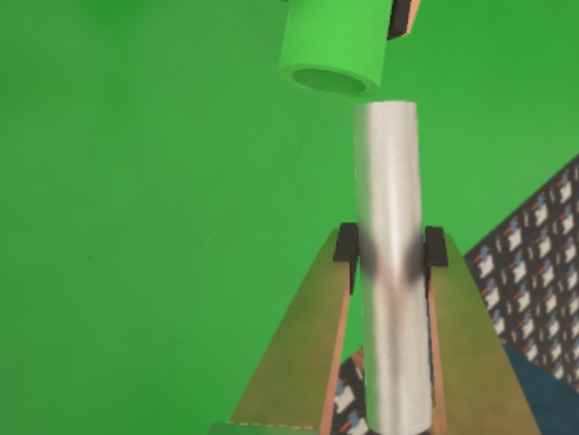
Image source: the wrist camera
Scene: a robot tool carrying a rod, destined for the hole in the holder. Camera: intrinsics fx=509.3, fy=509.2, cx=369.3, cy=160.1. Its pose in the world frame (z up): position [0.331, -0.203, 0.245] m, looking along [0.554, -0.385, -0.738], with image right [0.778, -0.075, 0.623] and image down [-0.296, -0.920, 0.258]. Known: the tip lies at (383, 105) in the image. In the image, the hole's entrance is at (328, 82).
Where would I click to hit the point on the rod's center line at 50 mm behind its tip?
(392, 280)
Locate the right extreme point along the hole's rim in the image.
(365, 88)
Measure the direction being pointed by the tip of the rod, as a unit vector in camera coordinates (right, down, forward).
[-0.05, -1.00, 0.02]
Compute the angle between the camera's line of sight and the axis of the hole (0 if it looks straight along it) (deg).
73.9 deg
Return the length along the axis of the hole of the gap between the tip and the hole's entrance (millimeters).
2.3 mm
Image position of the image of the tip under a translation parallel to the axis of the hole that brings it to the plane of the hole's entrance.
(385, 98)
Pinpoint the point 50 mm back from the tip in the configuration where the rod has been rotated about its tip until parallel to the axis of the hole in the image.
(357, 282)
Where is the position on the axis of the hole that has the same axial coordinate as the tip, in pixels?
(327, 90)
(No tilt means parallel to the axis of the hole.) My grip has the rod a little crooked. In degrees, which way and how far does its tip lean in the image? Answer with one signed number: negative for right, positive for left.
11.7°
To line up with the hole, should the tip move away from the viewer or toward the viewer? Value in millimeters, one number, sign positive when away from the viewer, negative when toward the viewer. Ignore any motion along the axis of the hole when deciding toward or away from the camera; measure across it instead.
-7.0
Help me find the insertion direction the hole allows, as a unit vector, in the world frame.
[0.48, 0.83, -0.27]
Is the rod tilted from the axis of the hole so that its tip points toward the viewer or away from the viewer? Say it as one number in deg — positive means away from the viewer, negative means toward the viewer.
-6.5
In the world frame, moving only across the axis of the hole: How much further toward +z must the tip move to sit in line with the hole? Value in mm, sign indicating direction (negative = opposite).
-5.0
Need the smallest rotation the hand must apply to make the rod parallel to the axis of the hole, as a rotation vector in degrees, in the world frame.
[1, -4, -13]
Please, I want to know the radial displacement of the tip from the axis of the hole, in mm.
17.8 mm
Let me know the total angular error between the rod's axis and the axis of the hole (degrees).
13.4 deg
